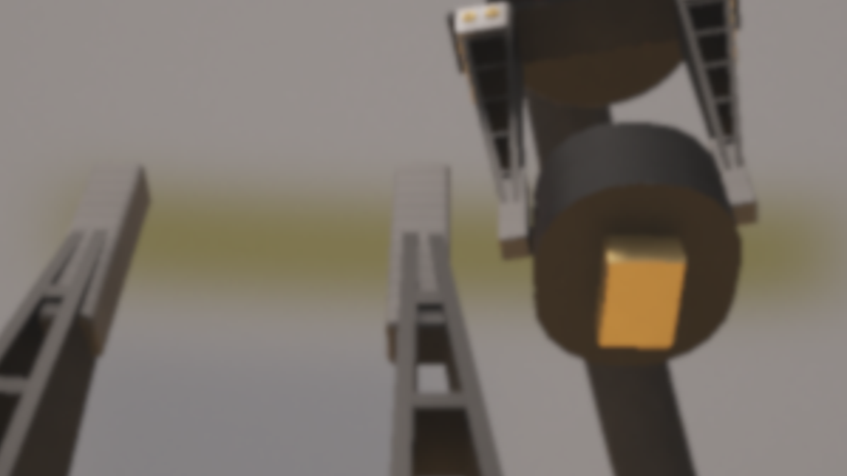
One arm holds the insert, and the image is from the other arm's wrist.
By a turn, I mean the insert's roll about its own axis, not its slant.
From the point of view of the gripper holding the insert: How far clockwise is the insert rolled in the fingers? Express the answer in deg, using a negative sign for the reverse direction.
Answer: -12
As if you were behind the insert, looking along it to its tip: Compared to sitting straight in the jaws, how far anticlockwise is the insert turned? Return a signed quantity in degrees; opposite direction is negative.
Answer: 12
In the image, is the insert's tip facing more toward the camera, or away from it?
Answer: Toward
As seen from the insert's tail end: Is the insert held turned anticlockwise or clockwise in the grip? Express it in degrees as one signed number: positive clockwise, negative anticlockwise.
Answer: -12
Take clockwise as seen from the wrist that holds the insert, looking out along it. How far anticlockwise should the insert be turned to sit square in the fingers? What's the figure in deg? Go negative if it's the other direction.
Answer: -12
